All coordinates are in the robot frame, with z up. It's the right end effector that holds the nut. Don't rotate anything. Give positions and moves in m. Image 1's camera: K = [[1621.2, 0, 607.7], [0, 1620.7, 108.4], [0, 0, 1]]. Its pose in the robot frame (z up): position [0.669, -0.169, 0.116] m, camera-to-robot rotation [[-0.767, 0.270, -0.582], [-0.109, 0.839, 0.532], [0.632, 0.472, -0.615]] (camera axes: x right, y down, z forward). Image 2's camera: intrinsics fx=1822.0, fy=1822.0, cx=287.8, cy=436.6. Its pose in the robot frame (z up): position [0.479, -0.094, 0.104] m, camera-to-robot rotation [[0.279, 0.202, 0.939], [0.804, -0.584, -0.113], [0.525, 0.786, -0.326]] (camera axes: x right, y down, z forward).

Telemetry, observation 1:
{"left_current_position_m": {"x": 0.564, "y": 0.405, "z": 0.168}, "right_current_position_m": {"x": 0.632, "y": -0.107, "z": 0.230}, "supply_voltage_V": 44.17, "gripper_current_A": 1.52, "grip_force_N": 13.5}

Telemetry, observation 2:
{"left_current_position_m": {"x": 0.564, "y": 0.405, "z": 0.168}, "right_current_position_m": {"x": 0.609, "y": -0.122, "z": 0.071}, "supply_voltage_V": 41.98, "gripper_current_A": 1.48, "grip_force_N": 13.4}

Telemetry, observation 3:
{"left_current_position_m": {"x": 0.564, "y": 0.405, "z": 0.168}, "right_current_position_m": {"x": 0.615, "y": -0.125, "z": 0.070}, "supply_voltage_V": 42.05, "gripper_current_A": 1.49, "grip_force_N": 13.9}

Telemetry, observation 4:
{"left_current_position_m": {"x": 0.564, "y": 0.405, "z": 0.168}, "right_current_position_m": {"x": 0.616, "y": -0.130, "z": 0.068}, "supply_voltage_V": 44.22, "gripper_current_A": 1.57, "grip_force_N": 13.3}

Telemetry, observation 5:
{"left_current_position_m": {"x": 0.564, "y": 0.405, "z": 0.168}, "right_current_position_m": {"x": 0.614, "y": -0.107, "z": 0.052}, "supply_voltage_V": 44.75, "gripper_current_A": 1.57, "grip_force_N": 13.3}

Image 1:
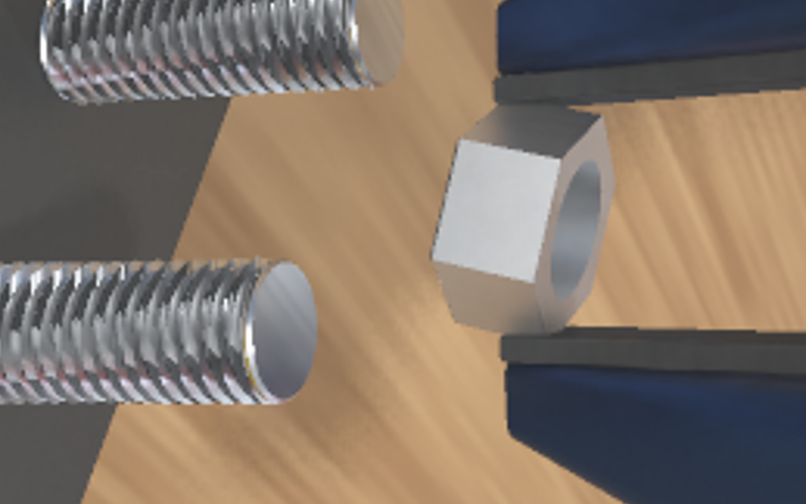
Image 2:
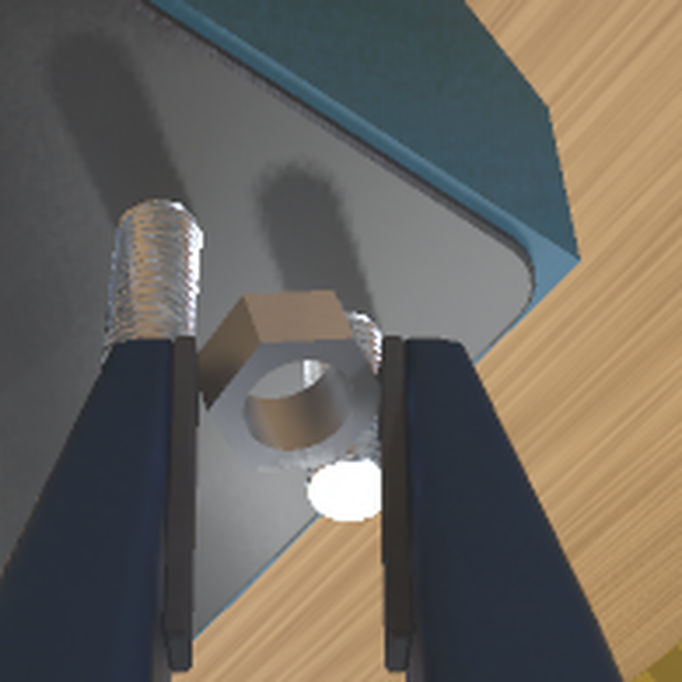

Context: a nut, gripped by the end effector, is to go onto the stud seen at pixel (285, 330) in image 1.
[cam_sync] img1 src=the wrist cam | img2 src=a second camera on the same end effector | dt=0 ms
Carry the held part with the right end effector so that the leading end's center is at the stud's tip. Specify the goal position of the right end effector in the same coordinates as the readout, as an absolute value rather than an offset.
{"x": 0.632, "y": -0.110, "z": 0.059}
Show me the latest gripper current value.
1.57 A
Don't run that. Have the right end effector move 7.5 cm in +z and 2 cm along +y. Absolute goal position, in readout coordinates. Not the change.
{"x": 0.614, "y": -0.087, "z": 0.127}
